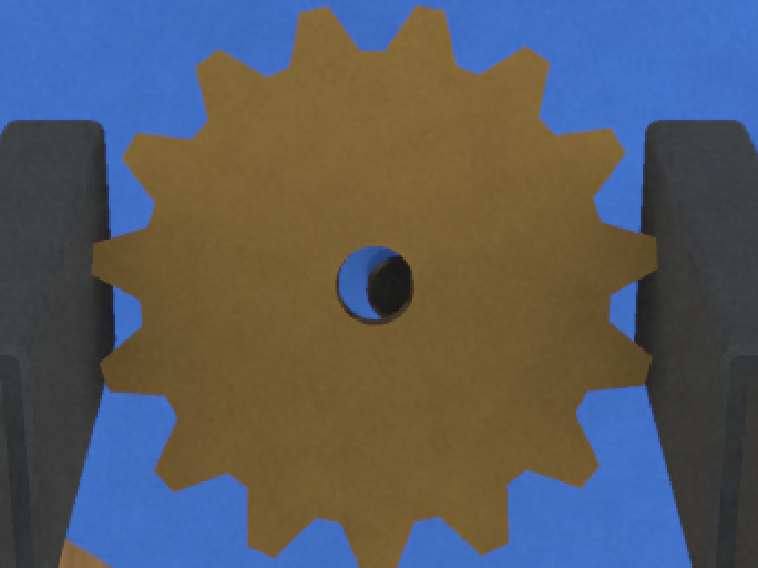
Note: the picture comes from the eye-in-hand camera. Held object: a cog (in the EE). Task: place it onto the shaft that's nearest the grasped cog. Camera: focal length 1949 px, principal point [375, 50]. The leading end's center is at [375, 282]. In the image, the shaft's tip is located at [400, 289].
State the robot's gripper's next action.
Shift the cog 2.2 mm to the right and 0.7 mm toward the bottom of the picture. Then push it straight on.
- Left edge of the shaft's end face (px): [371, 289]
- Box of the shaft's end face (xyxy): [371, 261, 428, 318]
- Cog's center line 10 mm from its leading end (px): [375, 284]
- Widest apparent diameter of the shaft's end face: 57 px
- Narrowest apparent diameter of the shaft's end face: 56 px
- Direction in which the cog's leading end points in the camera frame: [0.00, 0.10, 1.00]
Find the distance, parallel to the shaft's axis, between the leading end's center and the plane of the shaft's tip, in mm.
Unclear from nearly end-on: about 0 to 12 mm. A look from the side would settle it.
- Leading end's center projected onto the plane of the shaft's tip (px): [375, 281]
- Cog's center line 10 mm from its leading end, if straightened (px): [375, 285]
